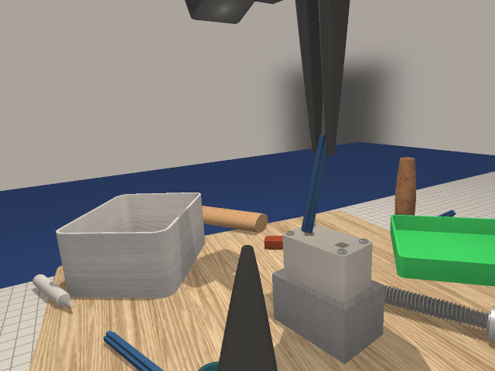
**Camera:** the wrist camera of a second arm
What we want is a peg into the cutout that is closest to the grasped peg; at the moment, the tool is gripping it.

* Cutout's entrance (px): (309, 233)
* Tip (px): (306, 231)
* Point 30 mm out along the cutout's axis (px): (308, 197)
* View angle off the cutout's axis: 69°
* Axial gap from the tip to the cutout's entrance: 2.7 mm
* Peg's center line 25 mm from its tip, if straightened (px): (305, 201)
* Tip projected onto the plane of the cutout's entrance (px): (306, 234)
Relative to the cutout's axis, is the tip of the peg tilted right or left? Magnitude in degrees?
12° left
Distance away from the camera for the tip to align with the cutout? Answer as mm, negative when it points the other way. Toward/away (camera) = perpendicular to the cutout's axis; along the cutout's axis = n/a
1.9
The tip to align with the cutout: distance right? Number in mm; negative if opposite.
1.9
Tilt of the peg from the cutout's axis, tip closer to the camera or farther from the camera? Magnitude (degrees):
8° closer
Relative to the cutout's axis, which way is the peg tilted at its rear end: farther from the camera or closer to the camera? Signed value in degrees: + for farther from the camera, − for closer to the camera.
8
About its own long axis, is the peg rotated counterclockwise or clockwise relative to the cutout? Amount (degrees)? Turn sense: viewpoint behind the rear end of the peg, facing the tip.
Can't tell exactly from this view: somewhere between 21° clockwise and 21° counterclockwise. I'd look again from closer, or from another side.
